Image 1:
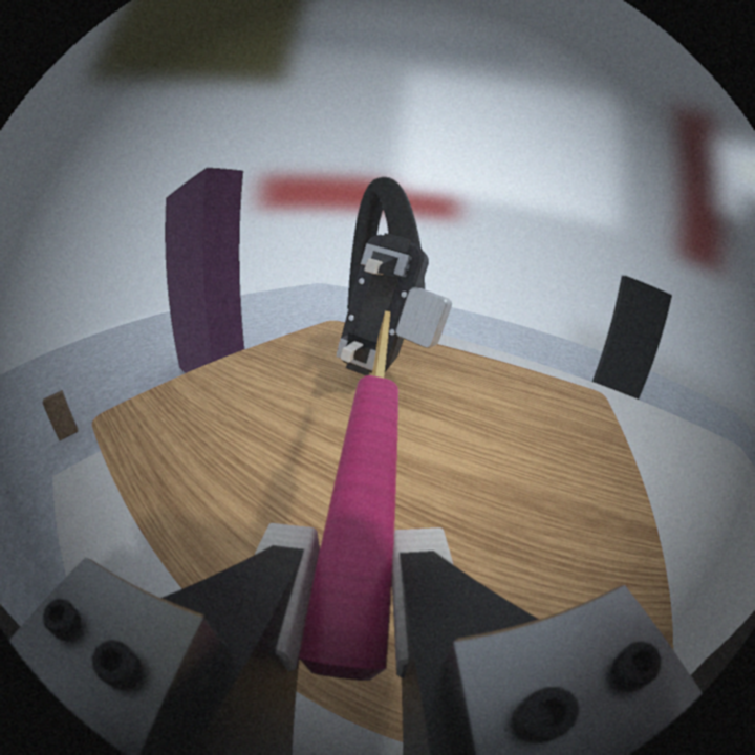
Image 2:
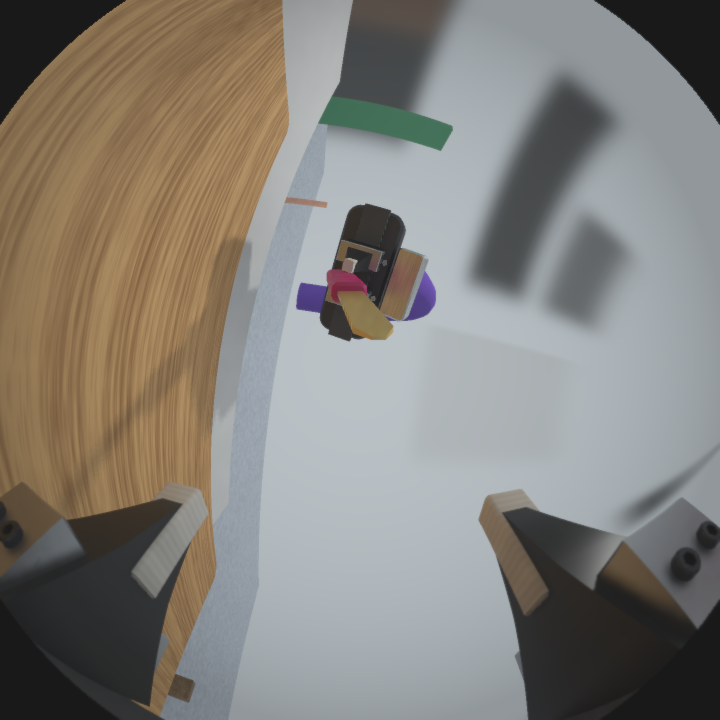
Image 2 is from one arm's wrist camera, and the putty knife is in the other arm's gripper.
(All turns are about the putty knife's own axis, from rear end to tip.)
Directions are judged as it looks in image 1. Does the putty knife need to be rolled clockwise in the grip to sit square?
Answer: No
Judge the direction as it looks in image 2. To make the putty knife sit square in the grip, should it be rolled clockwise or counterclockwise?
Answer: Clockwise
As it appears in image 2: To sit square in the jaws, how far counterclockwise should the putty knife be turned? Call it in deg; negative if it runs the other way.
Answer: -13.6
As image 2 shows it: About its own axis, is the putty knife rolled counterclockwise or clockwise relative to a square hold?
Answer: Counterclockwise
